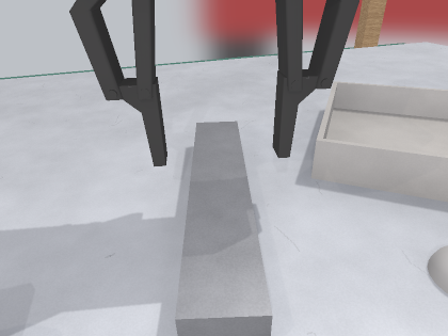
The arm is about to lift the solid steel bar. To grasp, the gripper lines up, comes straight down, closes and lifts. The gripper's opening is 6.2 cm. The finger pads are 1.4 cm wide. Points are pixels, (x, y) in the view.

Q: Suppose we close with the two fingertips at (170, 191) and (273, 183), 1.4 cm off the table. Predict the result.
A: It's held firmly, and lifts cleanly.
